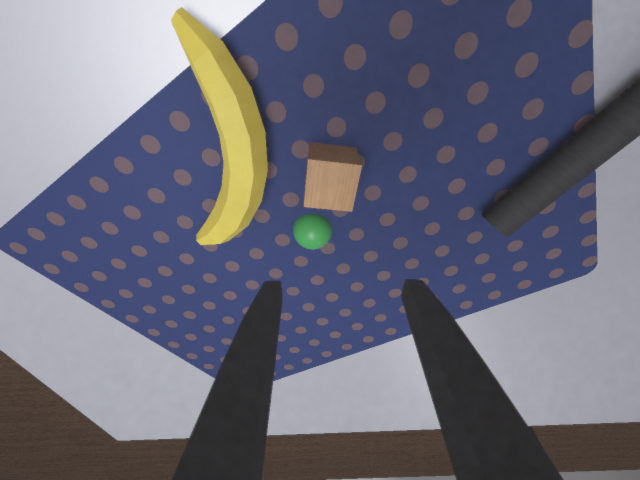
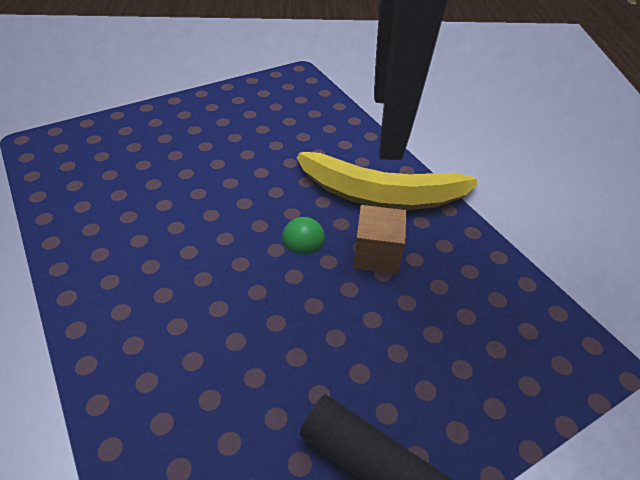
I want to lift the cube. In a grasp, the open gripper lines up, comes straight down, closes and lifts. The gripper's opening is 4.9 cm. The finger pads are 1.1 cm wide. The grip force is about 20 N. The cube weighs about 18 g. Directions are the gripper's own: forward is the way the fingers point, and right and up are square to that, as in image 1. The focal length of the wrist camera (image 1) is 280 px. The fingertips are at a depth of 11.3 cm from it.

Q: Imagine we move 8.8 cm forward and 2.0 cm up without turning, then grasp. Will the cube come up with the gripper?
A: Yes.
